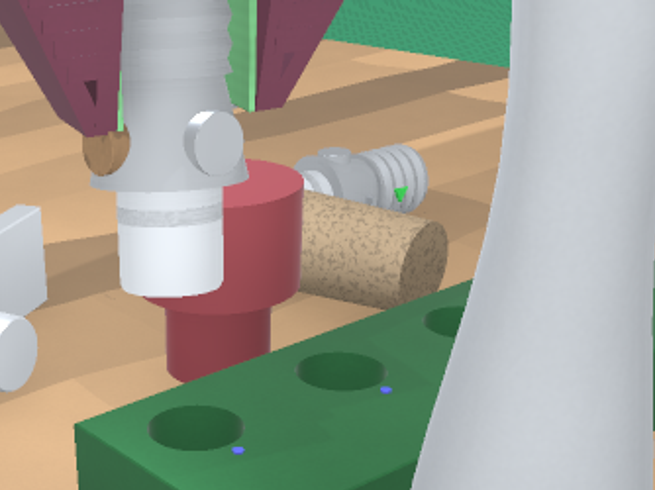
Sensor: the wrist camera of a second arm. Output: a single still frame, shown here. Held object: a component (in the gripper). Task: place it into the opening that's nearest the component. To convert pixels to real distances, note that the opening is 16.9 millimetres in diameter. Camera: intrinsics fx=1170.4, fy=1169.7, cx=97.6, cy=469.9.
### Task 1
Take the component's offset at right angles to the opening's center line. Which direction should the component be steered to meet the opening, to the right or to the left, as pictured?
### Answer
It should be steered to the right.
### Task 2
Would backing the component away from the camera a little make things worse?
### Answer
No
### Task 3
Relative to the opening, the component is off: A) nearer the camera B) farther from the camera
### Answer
A
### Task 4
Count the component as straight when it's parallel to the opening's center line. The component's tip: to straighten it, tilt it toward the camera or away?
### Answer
Away, by 9°.
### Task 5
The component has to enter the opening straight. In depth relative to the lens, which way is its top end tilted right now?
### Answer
Away from the lens
